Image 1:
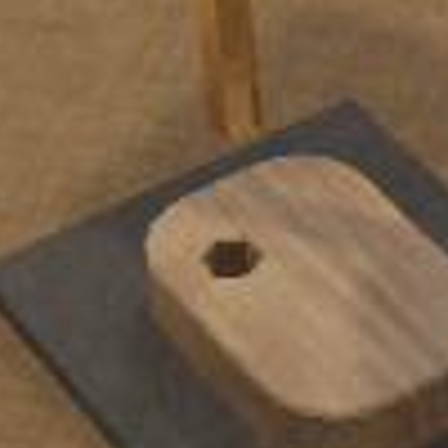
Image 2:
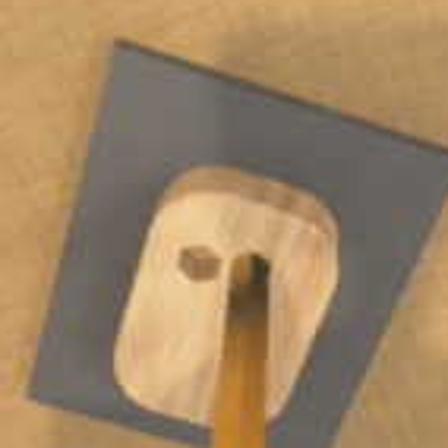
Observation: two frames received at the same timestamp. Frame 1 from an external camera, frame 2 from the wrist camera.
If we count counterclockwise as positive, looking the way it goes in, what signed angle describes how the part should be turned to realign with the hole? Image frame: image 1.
-13°

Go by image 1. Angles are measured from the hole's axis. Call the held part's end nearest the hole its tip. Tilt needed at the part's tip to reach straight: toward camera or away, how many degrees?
Away, 4°

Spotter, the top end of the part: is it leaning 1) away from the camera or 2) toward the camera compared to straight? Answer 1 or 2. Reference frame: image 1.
1

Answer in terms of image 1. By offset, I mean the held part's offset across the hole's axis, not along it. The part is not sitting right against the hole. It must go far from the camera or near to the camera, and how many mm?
Near to the camera, by 12.2 mm.

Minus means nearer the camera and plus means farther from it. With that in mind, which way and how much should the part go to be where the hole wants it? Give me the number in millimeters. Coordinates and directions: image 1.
-12.2 mm

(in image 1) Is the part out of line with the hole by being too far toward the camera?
No

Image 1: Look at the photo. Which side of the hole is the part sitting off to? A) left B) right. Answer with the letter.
B

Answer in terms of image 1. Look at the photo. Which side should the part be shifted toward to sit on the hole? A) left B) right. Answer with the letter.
A

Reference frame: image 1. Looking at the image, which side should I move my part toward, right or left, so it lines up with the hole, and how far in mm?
Left, 1.8 mm
